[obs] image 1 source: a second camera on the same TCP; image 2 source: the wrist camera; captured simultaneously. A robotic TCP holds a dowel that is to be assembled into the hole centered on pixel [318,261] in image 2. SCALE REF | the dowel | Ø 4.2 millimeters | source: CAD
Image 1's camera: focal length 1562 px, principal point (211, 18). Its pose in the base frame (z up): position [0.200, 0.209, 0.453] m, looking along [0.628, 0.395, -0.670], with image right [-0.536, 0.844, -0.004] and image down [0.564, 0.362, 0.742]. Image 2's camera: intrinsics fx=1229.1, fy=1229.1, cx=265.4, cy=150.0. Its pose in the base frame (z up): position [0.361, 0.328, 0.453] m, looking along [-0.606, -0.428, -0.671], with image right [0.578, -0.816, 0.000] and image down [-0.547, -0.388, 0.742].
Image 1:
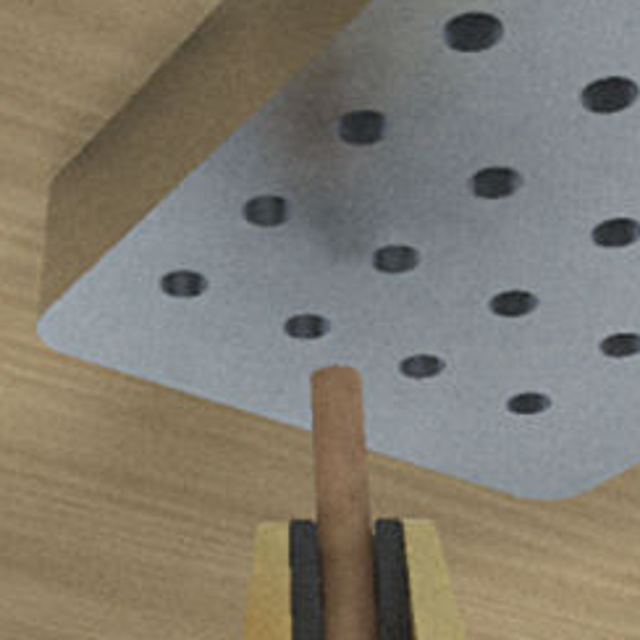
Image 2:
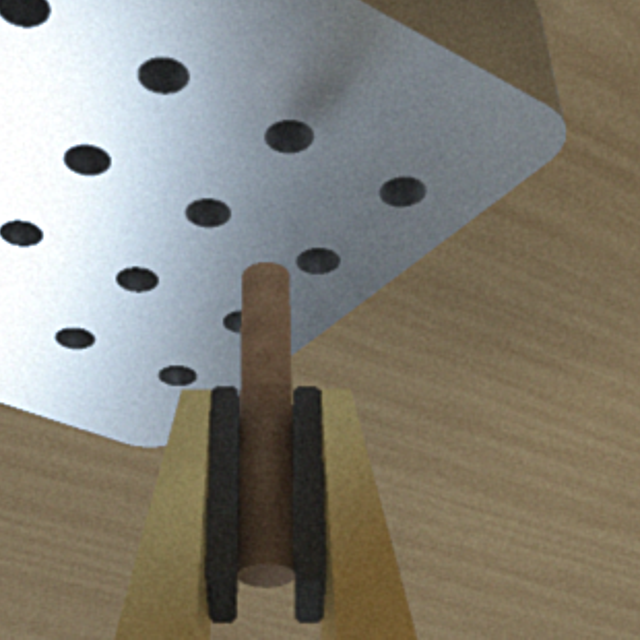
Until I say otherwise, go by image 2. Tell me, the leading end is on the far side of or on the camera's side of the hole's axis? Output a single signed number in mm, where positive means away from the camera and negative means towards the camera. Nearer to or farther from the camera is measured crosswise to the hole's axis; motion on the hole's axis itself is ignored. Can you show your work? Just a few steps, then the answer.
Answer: Image 2: leading end at (266, 276), hole at (318, 261)
Image 1: leading end at (335, 378), hole at (267, 211)
Let g be the gap along the axis, d the offset away from image 2's camera, and s the offset to the right in image 2
s ≈ -4.8 mm
In image 2 it looks 1.2 mm out along the axis: 0.8 g + 0.6 d + 0.01 s = 1.2
In image 1 it looks 13.5 mm out along the axis: 0.82 g - 0.57 d + 0.02 s = 13.5
Solving: g = 9.4 mm, d = -10.4 mm
Answer: -10.4
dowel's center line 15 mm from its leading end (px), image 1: (345, 558)
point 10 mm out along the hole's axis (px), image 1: (270, 319)
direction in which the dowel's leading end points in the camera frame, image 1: [0.00, -0.74, 0.67]
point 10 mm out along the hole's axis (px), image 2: (321, 348)
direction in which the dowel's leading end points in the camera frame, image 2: [0.00, -0.74, 0.67]
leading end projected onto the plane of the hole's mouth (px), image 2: (266, 193)
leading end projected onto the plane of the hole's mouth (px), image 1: (330, 279)
